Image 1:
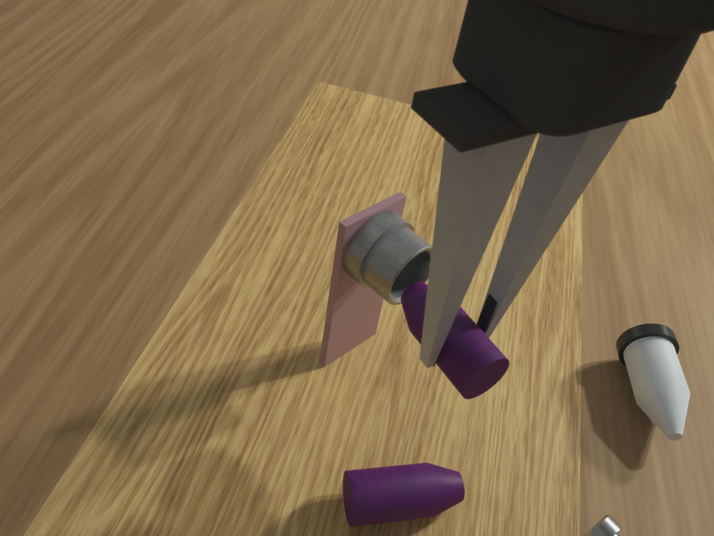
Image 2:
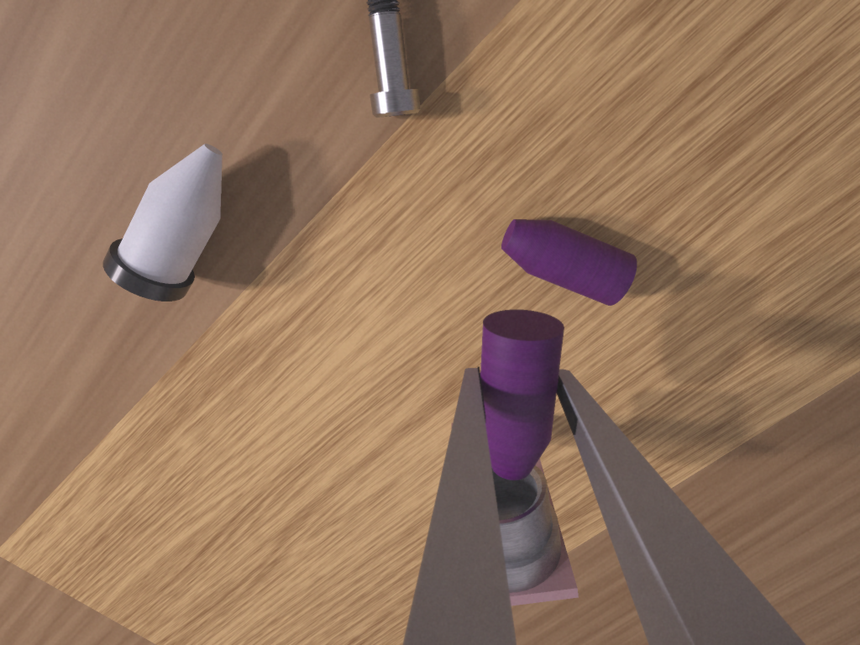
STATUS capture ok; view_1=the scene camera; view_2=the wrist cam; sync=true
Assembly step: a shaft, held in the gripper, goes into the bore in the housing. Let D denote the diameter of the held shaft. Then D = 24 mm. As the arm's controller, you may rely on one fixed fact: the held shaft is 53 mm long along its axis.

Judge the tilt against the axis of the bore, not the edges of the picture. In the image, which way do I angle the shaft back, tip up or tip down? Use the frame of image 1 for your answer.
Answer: Tip down
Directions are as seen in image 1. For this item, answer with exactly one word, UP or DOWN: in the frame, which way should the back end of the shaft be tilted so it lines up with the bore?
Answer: UP
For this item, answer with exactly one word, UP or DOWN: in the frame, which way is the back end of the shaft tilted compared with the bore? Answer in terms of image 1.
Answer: DOWN
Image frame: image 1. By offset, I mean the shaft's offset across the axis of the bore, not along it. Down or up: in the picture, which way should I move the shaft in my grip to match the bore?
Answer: up
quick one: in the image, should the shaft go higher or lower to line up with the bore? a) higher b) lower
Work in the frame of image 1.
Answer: a
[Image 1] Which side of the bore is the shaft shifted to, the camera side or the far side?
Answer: The camera side, 1.7 mm.
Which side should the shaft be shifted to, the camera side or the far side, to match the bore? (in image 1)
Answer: The far side, 1.7 mm.
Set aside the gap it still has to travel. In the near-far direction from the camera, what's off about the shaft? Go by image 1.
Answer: It's too near the camera.
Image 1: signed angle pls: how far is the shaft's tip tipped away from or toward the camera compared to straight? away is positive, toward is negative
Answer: +7°
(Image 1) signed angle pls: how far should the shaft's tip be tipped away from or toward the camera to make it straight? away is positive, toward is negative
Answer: -7°
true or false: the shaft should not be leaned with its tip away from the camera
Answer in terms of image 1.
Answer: true
